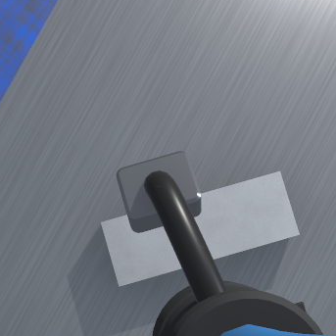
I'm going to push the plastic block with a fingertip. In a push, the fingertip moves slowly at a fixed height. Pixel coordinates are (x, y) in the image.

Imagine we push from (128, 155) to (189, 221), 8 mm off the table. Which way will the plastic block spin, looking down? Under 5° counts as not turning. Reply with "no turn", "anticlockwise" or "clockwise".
no turn
